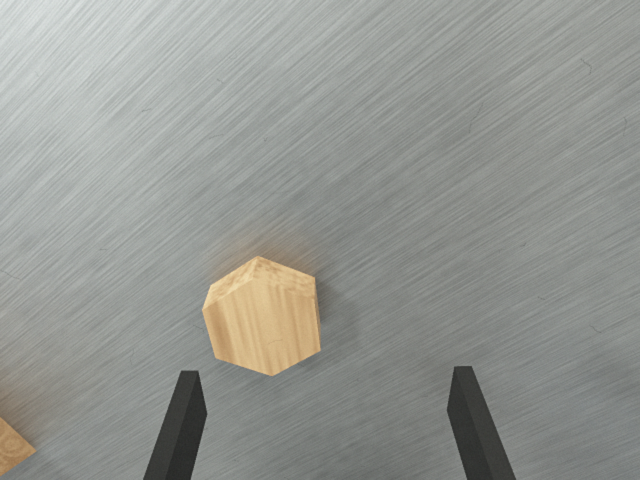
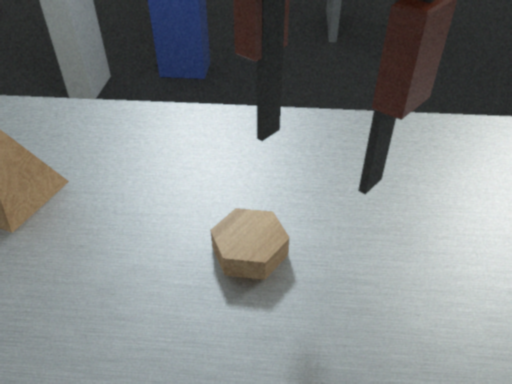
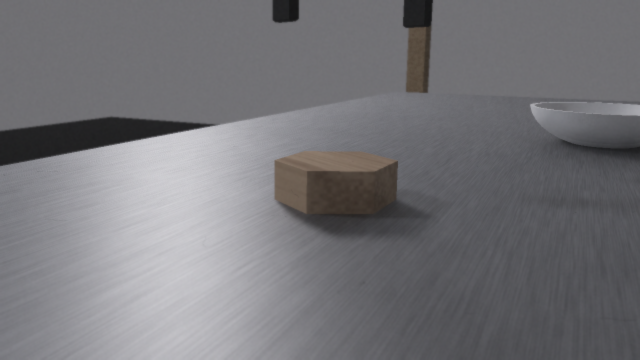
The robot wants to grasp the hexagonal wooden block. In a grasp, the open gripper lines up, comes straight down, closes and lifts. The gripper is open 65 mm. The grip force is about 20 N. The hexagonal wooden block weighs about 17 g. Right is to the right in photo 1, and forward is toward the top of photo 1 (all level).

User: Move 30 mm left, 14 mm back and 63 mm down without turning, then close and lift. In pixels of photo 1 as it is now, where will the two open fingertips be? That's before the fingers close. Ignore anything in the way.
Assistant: (166, 290) and (329, 287)

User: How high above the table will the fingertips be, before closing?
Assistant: 9 mm

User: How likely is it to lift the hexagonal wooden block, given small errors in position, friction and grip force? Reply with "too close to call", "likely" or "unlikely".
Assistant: too close to call

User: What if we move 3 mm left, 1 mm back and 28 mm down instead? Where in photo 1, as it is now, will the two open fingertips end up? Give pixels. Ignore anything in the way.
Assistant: (212, 324) and (416, 321)

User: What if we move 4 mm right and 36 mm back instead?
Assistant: (230, 473) and (444, 470)

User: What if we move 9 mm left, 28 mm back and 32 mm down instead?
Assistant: (208, 374) and (391, 371)
